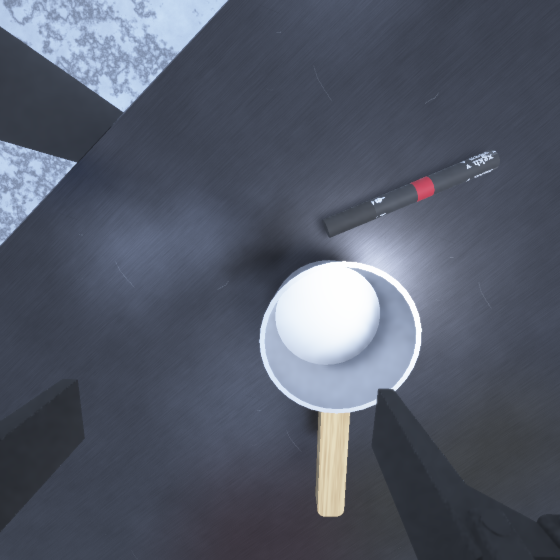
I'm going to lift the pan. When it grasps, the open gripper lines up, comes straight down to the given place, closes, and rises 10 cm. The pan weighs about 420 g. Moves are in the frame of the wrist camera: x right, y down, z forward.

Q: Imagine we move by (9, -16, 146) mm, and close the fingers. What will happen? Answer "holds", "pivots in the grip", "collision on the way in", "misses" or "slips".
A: holds
